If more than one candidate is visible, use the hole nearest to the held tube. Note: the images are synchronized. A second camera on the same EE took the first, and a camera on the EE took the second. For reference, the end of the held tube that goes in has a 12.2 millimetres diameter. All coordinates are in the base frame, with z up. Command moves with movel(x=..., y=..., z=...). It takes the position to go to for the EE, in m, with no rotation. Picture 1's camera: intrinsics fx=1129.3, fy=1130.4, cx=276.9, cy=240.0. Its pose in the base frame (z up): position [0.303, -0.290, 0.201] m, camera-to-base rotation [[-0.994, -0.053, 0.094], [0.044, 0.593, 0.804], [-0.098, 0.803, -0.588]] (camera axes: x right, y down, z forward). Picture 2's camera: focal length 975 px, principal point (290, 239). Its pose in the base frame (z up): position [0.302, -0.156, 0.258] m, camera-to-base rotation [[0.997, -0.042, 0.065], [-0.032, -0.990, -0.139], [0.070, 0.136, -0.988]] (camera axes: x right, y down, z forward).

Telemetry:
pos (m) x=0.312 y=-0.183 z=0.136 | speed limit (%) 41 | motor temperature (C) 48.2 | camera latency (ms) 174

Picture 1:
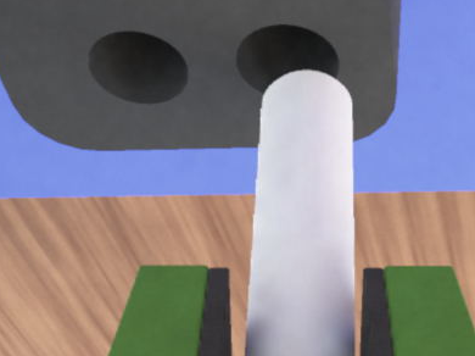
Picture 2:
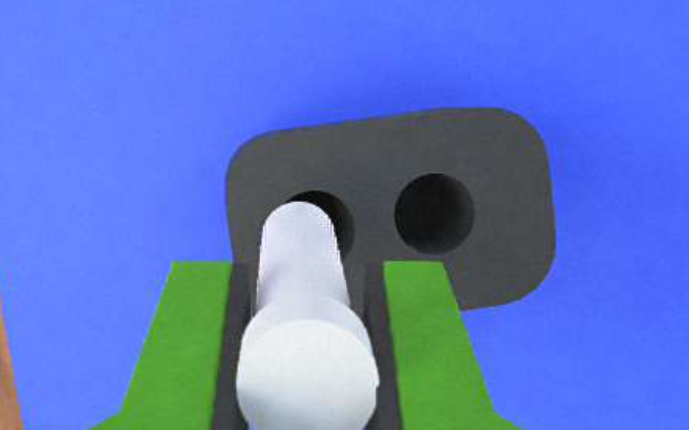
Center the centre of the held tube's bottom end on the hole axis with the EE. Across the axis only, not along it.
movel(x=0.315, y=-0.183, z=0.136)
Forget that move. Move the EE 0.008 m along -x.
movel(x=0.304, y=-0.183, z=0.136)
